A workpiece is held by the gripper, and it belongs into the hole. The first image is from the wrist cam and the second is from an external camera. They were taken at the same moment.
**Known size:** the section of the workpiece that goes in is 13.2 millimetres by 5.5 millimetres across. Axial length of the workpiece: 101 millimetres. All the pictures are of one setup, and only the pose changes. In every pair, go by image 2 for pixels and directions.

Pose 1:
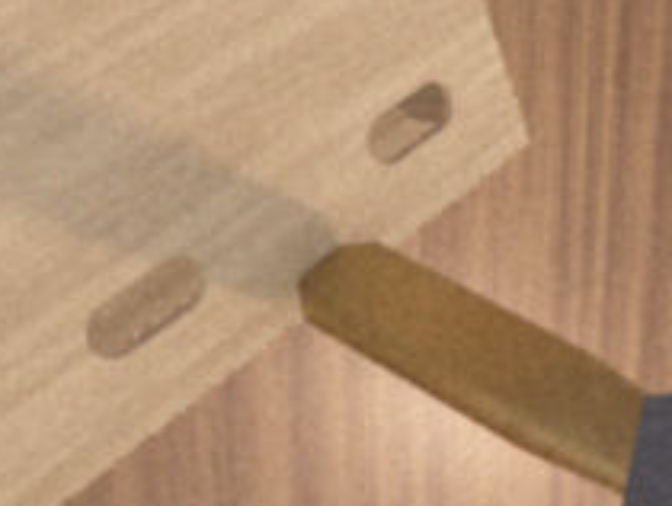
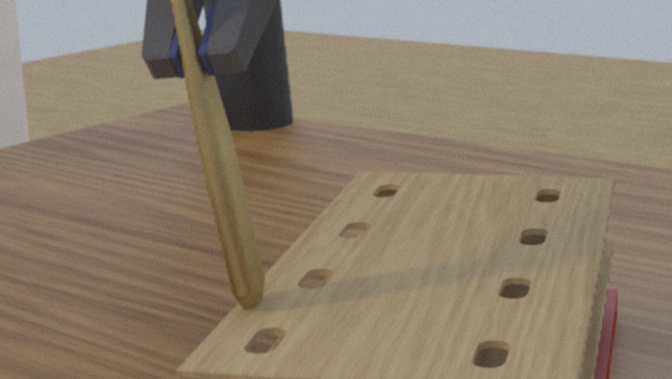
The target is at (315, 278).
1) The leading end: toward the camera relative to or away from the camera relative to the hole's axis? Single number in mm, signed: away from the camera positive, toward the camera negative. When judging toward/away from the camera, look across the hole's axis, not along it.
-15.8

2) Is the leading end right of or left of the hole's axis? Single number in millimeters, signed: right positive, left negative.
-14.5

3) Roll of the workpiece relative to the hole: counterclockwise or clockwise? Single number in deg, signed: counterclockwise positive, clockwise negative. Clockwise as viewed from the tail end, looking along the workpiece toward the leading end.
4.6

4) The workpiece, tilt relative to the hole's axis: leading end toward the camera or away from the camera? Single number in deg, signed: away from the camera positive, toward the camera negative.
-3.5

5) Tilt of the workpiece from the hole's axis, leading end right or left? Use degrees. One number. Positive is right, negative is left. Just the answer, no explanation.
9.7

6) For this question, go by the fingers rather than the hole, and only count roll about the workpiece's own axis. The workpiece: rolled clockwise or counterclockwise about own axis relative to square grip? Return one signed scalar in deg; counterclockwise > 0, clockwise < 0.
4.5

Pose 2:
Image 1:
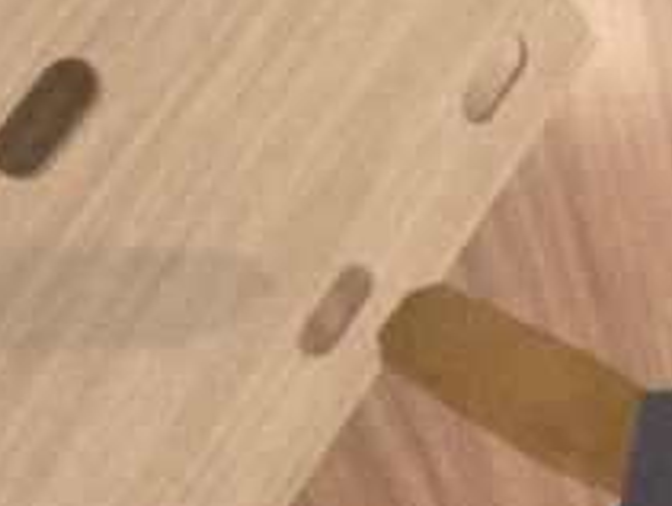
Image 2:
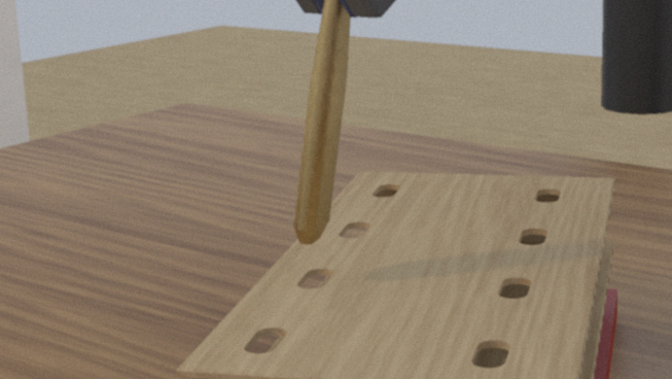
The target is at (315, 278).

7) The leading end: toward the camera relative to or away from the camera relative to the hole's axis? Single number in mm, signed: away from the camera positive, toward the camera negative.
-3.3

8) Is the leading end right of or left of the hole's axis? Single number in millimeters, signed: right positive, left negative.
-1.0

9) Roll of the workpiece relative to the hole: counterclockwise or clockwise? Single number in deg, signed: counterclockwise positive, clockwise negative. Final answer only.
-6.0

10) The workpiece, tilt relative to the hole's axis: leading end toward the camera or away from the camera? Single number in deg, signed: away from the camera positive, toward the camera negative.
2.2

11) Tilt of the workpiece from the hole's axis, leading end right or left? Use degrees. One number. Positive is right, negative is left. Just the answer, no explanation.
-8.9
